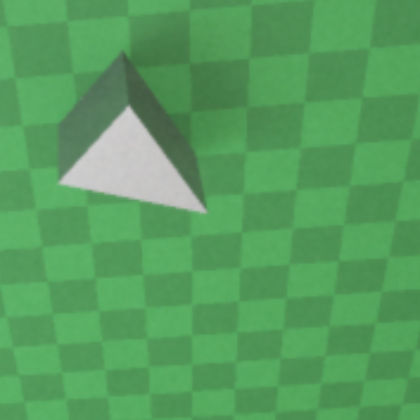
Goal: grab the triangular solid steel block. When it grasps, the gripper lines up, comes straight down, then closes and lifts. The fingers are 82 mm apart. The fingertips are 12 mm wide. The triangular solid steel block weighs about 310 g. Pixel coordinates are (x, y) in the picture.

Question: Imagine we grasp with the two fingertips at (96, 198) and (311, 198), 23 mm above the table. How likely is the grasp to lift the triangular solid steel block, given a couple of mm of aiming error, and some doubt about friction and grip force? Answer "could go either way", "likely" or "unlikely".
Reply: unlikely
